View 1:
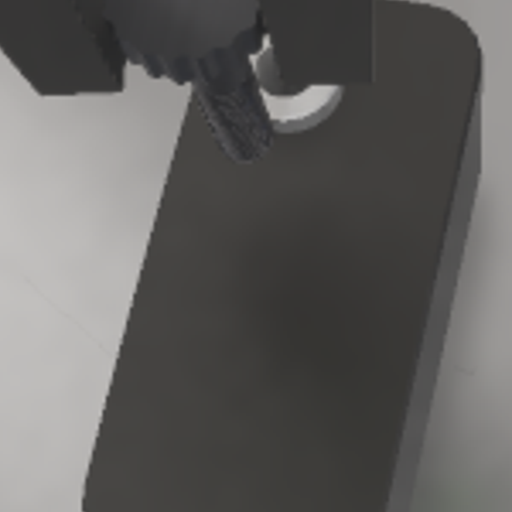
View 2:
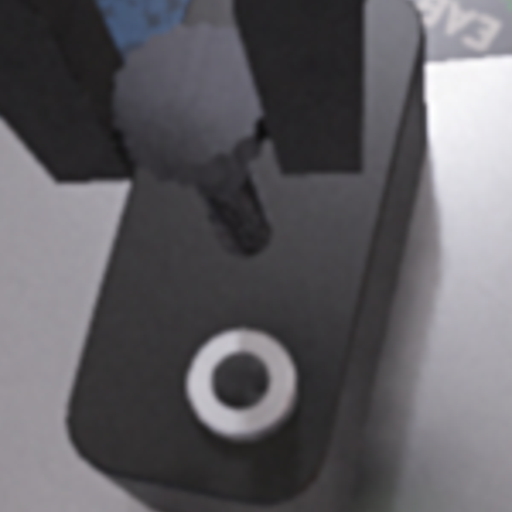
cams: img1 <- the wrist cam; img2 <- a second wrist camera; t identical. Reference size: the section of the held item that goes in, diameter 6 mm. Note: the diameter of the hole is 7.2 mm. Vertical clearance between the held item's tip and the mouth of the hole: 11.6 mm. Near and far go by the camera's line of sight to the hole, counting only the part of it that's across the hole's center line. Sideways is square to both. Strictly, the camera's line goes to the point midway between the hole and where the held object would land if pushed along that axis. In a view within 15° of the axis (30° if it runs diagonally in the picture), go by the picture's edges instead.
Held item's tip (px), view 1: (246, 137)
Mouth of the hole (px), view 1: (285, 68)
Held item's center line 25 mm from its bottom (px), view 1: (201, 24)
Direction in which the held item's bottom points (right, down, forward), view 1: [0.01, 0.28, 0.96]
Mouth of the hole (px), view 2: (240, 380)
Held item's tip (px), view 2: (246, 234)
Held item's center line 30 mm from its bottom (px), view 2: (194, 105)
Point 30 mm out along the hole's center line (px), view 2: (188, 296)
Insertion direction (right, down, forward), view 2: [0.01, 0.27, 0.96]
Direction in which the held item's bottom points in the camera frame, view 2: [0.01, 0.28, 0.96]
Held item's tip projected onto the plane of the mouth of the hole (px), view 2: (261, 270)
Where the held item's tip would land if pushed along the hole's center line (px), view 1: (262, 179)

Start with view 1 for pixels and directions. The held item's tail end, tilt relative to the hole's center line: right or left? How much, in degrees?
0 degrees

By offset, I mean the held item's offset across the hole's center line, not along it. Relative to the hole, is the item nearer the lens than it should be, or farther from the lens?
Nearer

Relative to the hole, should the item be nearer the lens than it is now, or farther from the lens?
Farther
